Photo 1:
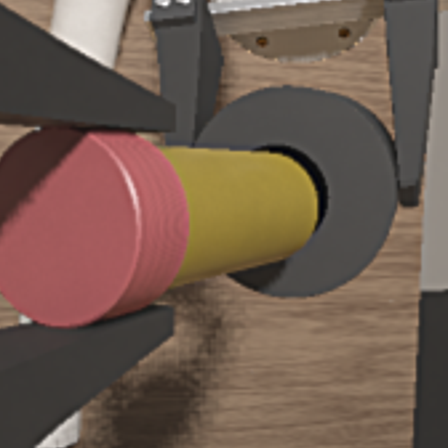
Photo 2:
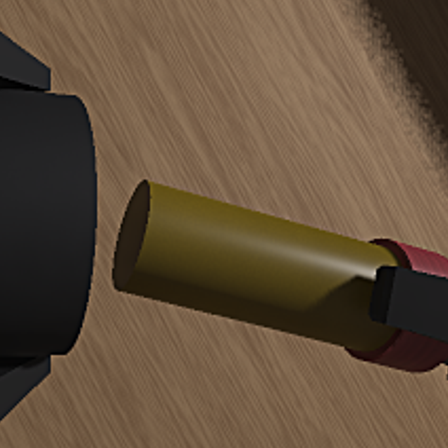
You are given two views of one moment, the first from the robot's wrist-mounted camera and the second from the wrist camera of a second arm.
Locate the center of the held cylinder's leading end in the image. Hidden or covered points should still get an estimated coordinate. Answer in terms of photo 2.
[130, 234]
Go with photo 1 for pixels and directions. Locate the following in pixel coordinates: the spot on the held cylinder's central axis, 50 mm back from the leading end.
[174, 215]
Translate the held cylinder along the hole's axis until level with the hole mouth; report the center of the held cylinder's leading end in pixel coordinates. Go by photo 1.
[279, 199]
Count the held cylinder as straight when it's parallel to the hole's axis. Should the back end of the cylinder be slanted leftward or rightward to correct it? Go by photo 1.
It should be slanted rightward.
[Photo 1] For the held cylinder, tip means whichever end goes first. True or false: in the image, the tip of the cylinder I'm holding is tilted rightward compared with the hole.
True
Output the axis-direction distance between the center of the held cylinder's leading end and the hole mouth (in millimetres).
19 mm
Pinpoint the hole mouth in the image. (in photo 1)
[276, 196]
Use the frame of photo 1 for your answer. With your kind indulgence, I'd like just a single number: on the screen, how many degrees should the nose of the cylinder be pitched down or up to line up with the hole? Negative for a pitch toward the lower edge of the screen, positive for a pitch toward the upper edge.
+4.3°
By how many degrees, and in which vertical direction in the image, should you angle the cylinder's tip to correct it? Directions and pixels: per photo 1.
4.3° up
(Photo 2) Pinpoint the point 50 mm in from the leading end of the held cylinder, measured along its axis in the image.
[296, 278]
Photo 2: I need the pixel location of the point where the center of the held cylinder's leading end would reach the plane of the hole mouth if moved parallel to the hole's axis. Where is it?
[62, 232]
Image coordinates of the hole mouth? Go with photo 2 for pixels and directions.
[63, 235]
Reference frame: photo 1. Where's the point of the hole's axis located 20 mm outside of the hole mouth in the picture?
[262, 204]
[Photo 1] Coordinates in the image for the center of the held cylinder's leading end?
[266, 207]
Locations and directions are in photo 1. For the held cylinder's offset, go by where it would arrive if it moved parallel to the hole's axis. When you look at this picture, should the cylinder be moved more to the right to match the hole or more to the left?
left
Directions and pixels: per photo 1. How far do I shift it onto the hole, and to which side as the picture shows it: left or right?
1 mm to the left
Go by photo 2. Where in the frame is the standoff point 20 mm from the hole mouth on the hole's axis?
[135, 238]
